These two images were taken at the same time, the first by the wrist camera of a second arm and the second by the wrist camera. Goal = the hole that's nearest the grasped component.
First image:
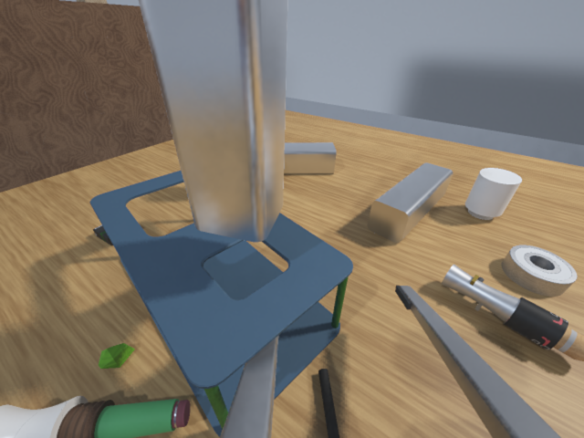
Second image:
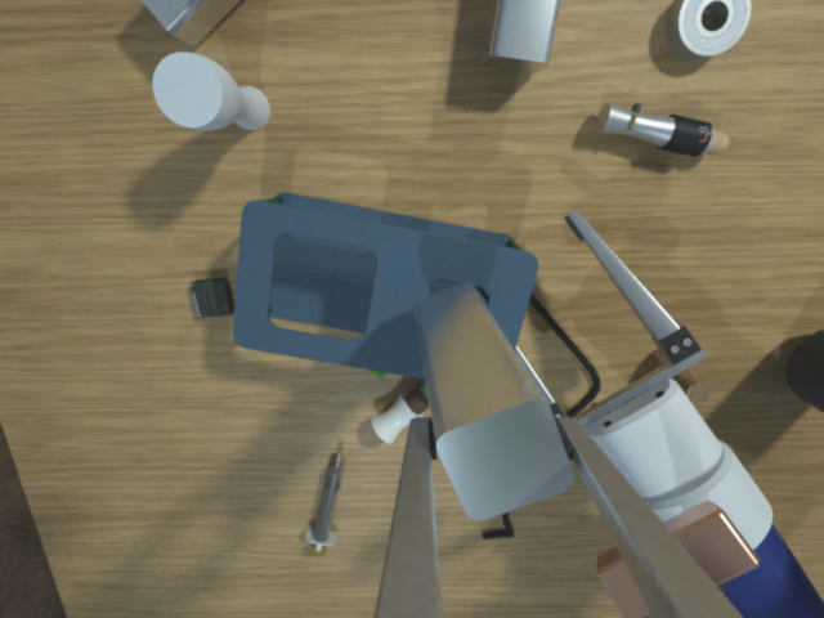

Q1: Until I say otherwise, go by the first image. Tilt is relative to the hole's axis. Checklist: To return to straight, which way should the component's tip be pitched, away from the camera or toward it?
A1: The tip should be pitched 3° toward the camera.
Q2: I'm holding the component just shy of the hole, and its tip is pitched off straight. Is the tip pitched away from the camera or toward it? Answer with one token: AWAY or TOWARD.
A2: AWAY
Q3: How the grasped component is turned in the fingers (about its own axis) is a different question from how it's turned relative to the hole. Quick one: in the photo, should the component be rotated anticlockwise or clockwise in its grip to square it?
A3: It should be rotated clockwise in its grip.
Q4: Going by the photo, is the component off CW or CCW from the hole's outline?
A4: It's off 33° CCW.
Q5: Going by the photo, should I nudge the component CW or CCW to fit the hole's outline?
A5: Nudge it 33° CW.
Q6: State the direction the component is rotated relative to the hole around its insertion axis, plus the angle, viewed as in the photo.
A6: counterclockwise, 33°
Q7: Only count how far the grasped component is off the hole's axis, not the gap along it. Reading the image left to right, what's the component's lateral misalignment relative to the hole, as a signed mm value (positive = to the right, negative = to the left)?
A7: +1.4 mm
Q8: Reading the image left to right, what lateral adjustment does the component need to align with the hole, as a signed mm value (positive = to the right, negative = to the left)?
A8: -1.4 mm
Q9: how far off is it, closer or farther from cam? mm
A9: farther, 7.1 mm
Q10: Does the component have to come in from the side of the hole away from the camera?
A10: Yes
